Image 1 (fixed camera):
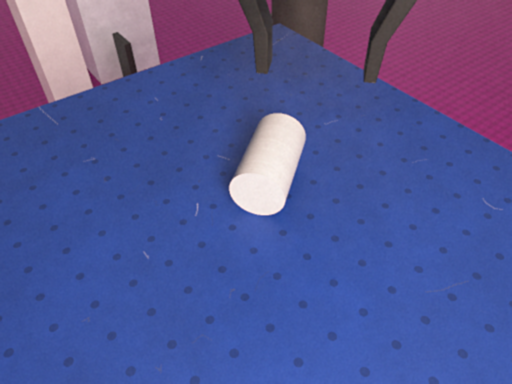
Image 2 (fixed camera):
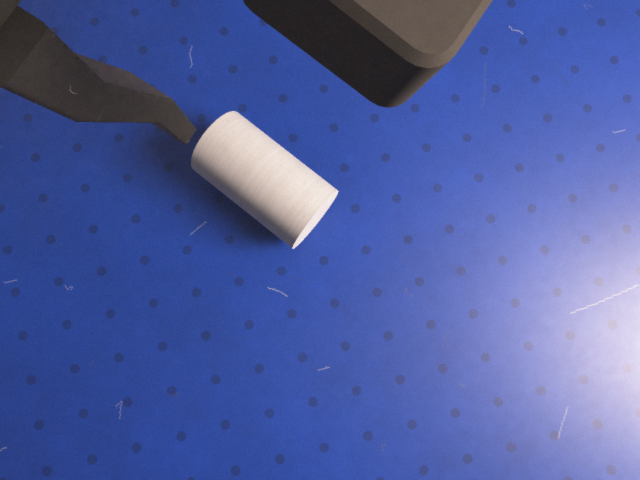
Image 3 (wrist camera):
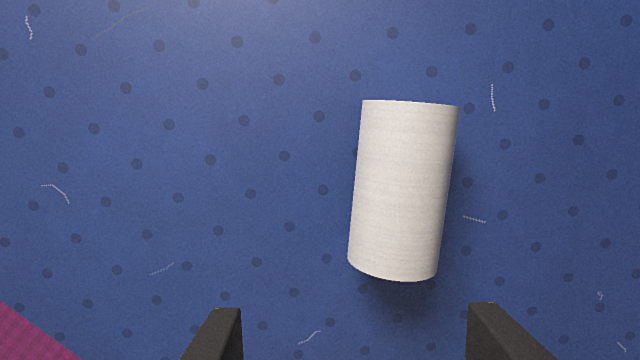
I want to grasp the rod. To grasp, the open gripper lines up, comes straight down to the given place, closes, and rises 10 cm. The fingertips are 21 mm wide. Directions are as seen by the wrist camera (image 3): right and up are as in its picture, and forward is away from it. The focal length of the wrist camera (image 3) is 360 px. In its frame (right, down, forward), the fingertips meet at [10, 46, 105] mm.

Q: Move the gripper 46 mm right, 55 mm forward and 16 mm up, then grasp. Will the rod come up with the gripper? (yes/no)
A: no

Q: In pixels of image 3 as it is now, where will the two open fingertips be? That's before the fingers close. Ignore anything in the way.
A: [372, 249] and [518, 246]
